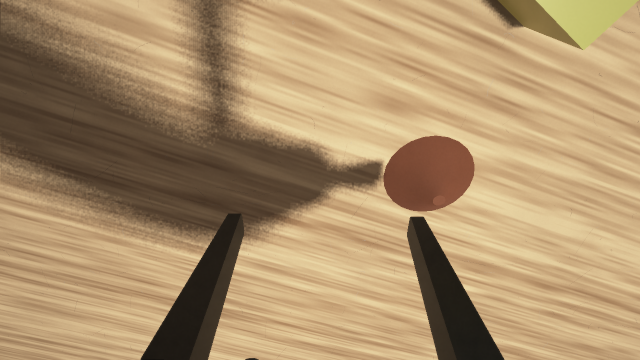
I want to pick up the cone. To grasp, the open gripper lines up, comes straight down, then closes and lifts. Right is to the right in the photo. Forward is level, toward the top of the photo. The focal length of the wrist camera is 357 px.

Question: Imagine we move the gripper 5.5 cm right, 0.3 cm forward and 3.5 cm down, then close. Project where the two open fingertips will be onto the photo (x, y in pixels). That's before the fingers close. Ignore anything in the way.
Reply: (365, 175) and (507, 177)

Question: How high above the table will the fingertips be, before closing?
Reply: 1.7 cm

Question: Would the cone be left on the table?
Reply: Yes.

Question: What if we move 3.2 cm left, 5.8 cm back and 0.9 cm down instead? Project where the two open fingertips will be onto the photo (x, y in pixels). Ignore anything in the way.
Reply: (200, 294) and (332, 297)

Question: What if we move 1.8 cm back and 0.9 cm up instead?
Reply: (243, 267) and (406, 270)

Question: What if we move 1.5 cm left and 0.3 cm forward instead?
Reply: (208, 215) and (375, 218)
